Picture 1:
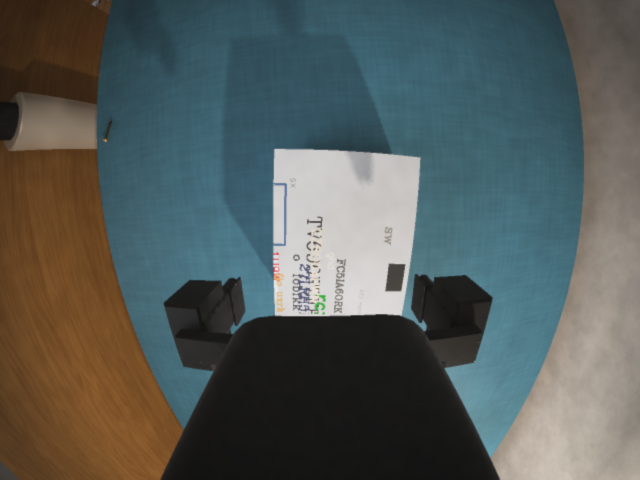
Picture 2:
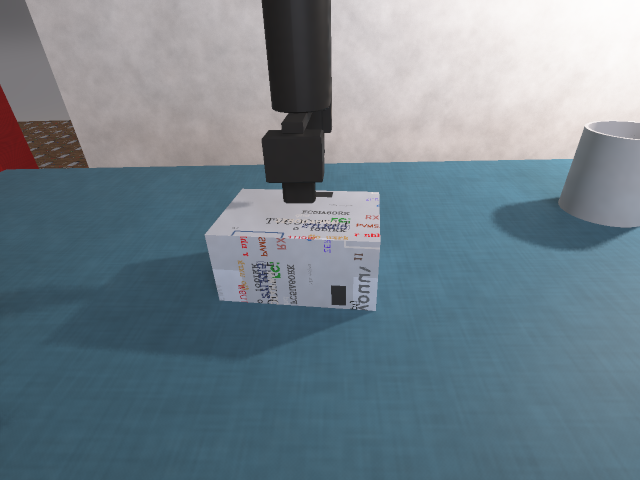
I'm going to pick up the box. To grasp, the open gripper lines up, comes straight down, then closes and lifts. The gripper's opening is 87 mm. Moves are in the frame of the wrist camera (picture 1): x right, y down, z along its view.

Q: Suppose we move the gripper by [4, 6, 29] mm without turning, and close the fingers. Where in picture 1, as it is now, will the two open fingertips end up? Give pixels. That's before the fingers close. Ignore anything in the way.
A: [262, 295] and [402, 292]

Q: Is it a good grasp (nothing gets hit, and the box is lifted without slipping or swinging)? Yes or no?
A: No

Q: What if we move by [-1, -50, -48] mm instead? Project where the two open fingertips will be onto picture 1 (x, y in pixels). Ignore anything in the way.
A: [201, 177] and [455, 172]

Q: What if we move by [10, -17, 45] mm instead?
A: [276, 257] and [405, 254]
